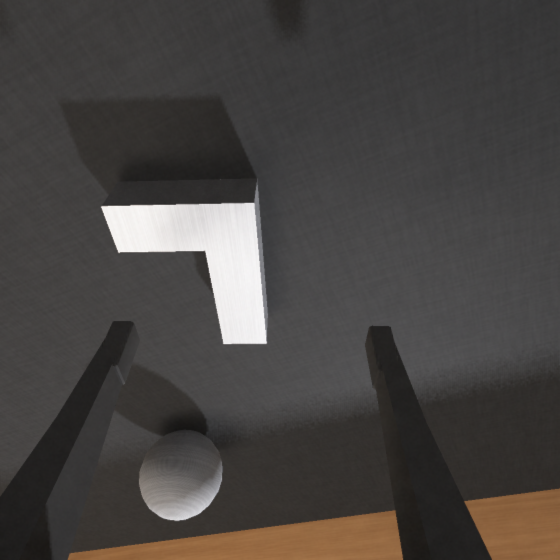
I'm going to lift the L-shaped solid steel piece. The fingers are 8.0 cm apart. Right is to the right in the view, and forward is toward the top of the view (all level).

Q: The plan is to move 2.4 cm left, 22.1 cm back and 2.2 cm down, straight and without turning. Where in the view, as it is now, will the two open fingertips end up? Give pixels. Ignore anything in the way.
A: (183, 502) and (288, 504)

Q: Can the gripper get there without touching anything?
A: No.

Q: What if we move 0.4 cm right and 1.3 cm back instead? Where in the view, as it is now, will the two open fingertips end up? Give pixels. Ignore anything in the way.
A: (156, 355) and (371, 359)

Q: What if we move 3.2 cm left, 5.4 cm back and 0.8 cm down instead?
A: (101, 397) and (277, 400)

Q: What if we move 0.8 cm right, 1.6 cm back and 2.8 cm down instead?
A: (184, 306) and (370, 309)

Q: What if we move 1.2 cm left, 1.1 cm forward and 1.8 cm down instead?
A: (111, 273) and (329, 277)

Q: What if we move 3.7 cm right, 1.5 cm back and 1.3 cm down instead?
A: (247, 332) and (448, 336)
